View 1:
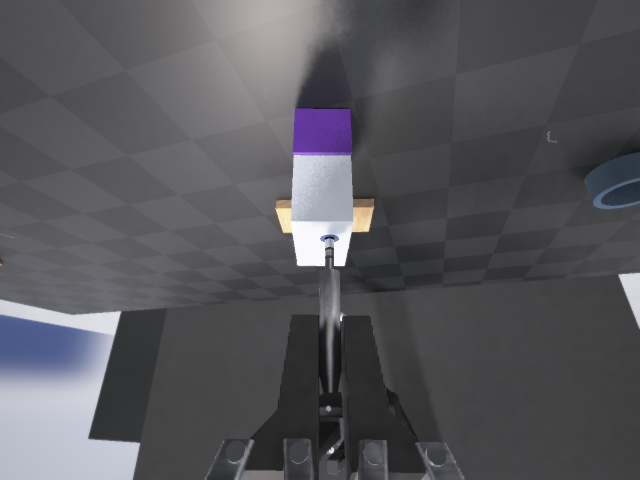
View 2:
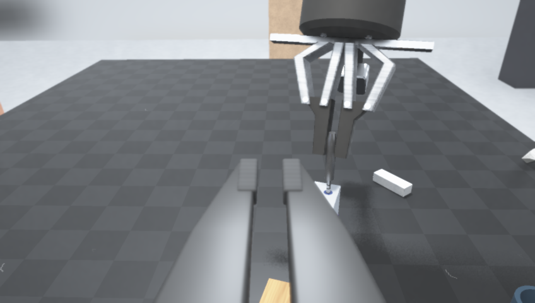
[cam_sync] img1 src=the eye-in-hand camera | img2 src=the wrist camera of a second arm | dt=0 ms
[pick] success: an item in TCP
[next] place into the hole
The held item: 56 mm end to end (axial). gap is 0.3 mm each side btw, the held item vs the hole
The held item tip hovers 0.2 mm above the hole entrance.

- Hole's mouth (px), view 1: [329, 238]
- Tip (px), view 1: [329, 239]
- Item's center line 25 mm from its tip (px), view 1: [329, 300]
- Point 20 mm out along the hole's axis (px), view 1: [329, 286]
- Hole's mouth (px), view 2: [328, 192]
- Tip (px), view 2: [328, 192]
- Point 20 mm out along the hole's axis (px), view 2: [329, 172]
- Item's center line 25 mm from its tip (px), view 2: [329, 167]
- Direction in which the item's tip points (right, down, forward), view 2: [0.02, 0.88, 0.47]
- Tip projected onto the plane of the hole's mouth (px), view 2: [328, 192]
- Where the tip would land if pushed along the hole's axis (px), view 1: [329, 238]
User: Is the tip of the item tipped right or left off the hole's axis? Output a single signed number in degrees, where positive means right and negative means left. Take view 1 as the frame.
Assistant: 0
